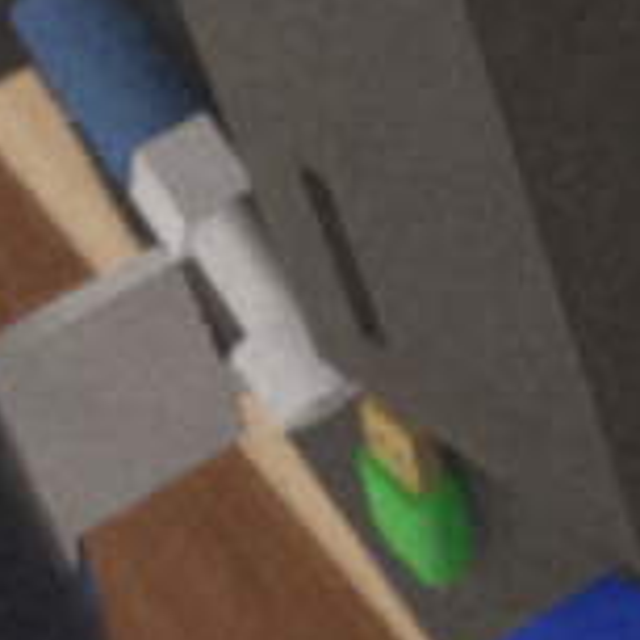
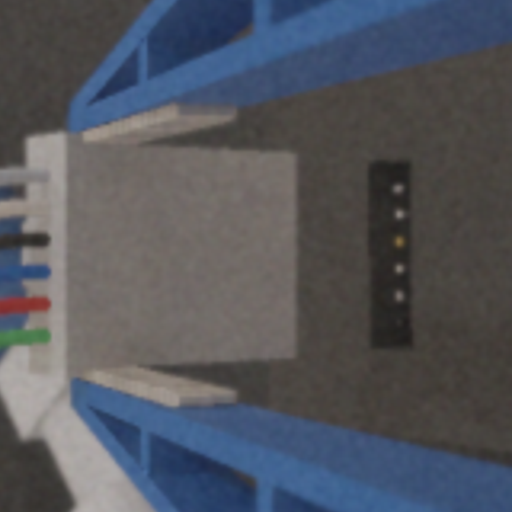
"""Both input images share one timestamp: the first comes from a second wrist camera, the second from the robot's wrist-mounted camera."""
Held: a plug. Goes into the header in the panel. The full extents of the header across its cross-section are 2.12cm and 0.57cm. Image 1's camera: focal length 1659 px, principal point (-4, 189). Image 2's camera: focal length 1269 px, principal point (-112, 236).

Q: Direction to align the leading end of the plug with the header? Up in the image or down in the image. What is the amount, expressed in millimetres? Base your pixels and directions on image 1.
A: 0.0 mm

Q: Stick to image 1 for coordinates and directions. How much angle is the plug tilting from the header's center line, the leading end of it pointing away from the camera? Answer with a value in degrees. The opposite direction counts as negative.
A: 0

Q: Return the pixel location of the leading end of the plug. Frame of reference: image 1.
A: (204, 339)

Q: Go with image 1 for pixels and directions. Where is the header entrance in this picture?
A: (343, 258)

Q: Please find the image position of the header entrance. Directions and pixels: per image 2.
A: (389, 255)

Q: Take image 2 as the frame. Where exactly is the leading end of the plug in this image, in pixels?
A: (277, 255)

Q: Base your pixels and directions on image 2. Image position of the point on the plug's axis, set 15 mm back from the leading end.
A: (167, 255)

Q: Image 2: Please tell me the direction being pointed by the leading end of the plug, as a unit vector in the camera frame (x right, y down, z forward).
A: [0.88, 0.01, 0.48]

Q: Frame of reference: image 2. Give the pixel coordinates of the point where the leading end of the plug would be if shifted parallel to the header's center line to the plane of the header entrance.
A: (389, 255)

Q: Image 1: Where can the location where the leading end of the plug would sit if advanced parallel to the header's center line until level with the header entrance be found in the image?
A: (343, 258)
